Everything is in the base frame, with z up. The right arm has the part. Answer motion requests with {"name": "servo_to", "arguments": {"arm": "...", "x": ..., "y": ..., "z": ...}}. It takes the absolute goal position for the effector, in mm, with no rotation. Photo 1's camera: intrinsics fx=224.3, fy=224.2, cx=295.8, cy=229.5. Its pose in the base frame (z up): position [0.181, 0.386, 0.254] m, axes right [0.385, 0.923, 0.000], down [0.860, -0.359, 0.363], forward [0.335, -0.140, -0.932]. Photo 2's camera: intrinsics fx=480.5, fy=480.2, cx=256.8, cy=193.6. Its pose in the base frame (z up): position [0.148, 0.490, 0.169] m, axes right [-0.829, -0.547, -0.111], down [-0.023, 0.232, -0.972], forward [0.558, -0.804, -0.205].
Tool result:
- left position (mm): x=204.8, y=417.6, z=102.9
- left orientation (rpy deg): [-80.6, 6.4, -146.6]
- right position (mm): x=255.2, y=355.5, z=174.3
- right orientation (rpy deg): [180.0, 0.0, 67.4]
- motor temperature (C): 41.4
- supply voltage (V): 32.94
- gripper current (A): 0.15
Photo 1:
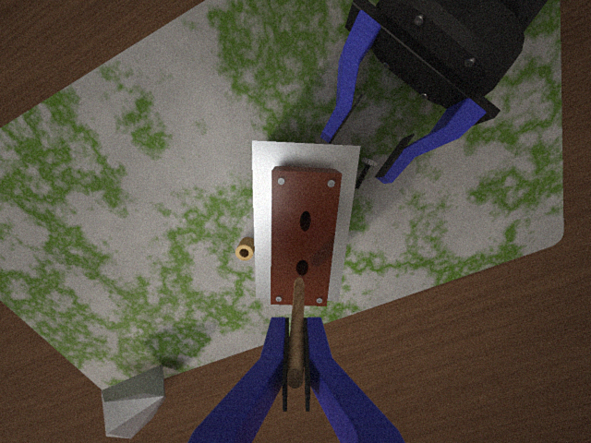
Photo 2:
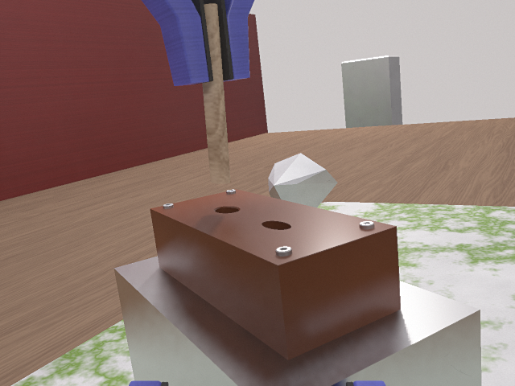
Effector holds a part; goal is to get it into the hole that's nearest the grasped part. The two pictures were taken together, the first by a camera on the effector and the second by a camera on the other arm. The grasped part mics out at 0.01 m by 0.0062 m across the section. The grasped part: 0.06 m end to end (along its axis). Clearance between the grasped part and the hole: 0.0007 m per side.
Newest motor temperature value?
41.4 C
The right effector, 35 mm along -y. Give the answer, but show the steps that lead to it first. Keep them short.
Now at x=255.2, y=355.5, z=174.3
Move by x=0.0, y=-35.0, z=0.0
x: 255.2 + 0.0 = 255.2
y: 355.5 - 35.0 = 320.5
z: 174.3 + 0.0 = 174.3
Answer: {"name": "servo_to", "arguments": {"arm": "right", "x": 255.2, "y": 320.5, "z": 174.3}}
